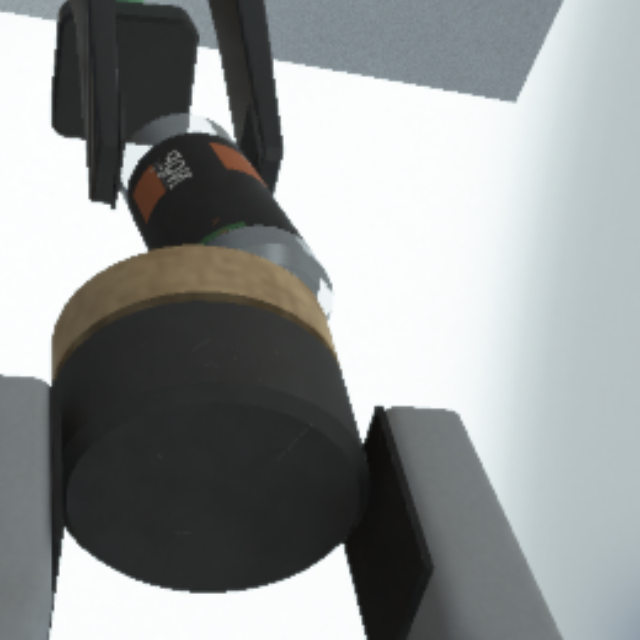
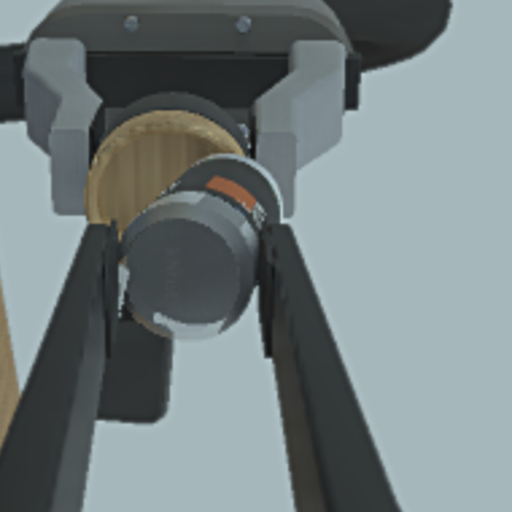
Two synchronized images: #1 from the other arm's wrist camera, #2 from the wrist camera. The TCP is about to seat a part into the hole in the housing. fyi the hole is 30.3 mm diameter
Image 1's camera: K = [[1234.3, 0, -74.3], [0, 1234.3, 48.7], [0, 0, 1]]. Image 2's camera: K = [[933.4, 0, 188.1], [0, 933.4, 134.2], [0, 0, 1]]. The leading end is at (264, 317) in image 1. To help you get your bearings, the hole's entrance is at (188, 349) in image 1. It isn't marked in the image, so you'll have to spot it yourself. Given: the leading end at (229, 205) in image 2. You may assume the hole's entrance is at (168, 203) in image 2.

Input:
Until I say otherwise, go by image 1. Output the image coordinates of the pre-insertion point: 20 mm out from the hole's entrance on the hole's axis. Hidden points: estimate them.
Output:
(173, 247)
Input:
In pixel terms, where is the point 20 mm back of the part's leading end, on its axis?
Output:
(220, 242)
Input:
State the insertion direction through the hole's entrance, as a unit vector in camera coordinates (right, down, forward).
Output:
[-0.08, 0.52, -0.85]
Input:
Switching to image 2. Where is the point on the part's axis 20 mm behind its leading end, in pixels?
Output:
(211, 231)
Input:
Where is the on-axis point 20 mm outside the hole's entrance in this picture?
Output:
(161, 245)
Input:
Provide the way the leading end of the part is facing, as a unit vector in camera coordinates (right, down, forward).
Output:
[0.19, -0.15, 0.97]
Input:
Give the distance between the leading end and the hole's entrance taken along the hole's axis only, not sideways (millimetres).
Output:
12
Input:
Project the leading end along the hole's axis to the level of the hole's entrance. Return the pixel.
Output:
(228, 182)
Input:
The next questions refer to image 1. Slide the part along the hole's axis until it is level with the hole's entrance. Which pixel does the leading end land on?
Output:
(279, 383)
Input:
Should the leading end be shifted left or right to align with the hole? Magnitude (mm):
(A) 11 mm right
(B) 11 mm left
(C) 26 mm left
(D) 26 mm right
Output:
B
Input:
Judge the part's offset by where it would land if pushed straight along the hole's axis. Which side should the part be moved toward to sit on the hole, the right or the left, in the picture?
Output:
left
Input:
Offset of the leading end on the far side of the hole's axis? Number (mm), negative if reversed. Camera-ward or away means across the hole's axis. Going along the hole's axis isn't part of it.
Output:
+8
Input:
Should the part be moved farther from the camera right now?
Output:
No
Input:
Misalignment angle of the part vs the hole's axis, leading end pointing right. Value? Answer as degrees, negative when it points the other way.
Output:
+11
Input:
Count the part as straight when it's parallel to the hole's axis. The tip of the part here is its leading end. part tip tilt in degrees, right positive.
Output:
11
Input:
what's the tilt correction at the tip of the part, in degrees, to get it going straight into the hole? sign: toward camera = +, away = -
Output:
-7°
